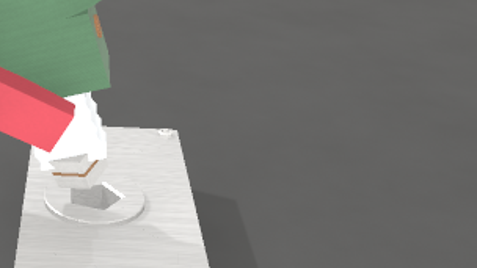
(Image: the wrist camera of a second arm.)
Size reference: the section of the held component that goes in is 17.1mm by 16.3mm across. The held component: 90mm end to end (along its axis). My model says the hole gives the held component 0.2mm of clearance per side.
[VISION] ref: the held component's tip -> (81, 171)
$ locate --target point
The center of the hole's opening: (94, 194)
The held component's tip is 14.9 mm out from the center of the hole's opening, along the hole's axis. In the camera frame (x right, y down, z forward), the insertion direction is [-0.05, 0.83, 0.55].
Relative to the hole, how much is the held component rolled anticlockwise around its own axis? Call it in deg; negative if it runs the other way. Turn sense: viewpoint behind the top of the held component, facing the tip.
-1
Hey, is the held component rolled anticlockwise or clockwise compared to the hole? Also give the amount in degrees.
Clockwise, 1 degree
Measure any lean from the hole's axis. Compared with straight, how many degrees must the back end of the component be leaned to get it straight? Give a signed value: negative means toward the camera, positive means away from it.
+18°
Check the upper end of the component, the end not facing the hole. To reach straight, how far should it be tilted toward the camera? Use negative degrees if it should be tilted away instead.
-18°
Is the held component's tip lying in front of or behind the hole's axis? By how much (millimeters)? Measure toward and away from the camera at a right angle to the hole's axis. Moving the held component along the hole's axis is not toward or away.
In front, 11.5 mm
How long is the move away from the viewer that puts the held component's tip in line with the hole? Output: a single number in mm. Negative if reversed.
+11.5
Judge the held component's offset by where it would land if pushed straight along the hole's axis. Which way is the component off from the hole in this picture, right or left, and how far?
Left, 4.8 mm
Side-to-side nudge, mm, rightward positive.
4.8 mm
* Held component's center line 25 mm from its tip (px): (58, 113)
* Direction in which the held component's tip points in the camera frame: [0.25, 0.61, 0.75]
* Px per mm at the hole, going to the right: 2.9
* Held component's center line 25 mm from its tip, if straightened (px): (85, 97)
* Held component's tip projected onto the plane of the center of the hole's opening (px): (79, 212)
